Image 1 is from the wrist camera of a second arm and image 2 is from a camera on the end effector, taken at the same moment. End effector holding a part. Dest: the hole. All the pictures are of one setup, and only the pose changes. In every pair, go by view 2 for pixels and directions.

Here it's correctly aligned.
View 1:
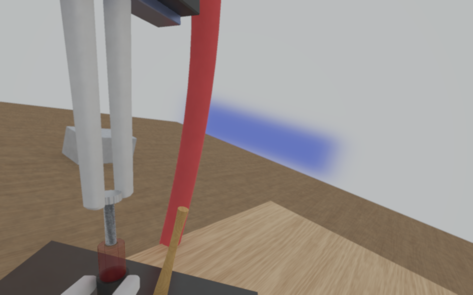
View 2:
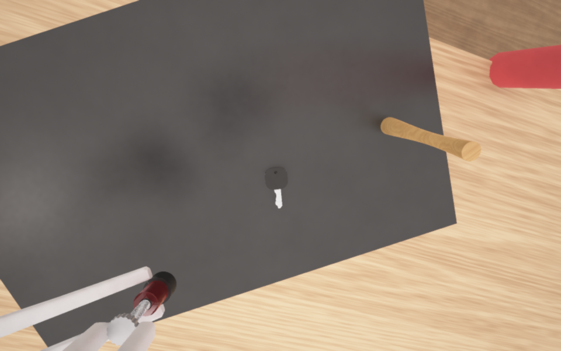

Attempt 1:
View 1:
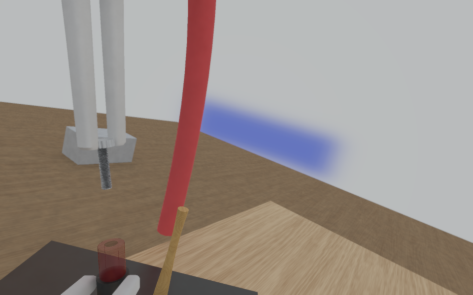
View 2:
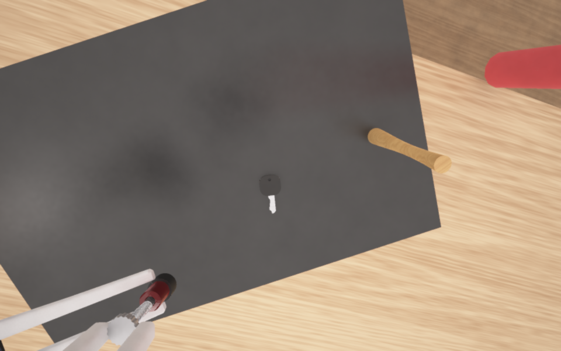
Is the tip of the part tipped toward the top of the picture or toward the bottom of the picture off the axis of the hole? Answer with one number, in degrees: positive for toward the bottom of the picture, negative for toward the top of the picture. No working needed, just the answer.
2
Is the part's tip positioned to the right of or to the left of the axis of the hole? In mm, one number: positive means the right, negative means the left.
8

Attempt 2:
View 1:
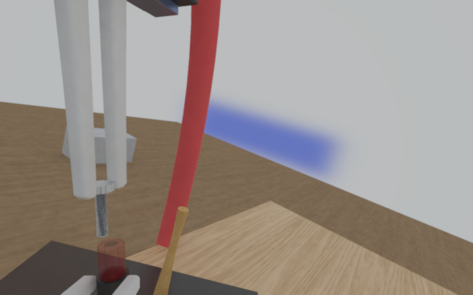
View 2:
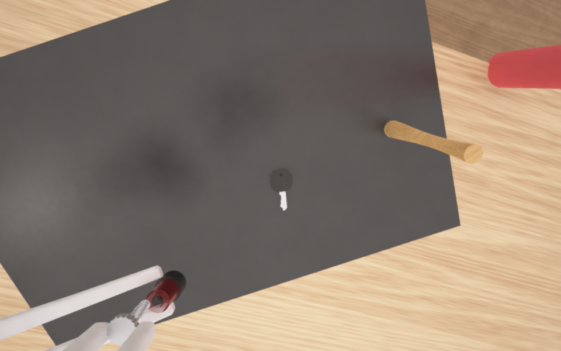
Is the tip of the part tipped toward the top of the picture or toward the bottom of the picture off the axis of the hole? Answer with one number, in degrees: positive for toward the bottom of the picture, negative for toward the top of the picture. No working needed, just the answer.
0
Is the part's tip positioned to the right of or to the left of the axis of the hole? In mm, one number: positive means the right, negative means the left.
-4
